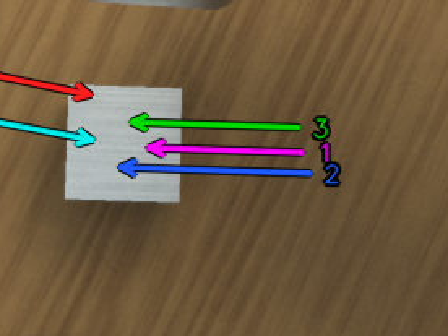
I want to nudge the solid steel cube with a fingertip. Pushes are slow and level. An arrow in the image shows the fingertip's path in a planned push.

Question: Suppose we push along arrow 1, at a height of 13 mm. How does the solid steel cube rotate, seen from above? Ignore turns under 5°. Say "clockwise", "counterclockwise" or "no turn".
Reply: no turn
